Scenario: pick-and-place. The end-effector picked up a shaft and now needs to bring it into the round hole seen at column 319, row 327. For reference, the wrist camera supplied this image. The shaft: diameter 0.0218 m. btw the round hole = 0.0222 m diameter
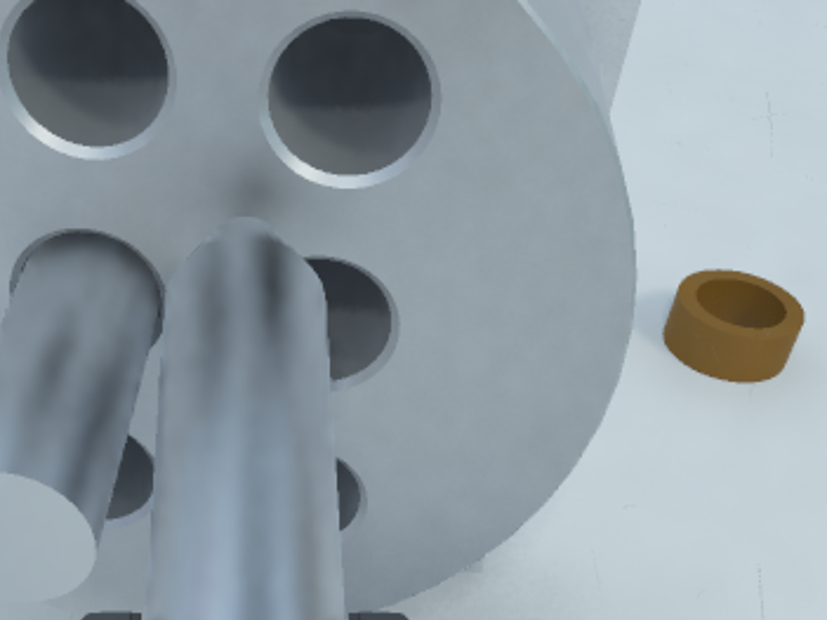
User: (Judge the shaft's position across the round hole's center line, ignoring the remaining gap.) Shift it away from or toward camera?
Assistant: Away
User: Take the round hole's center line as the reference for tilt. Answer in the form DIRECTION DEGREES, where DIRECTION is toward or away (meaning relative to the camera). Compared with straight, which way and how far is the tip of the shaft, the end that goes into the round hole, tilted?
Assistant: toward 6
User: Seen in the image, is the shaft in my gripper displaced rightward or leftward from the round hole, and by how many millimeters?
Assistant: Leftward, 12.4 mm
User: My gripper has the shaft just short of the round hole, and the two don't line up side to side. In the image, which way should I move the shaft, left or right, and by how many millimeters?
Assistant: Right, 12.4 mm
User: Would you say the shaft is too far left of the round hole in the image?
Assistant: Yes
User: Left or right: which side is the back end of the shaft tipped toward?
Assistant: Right
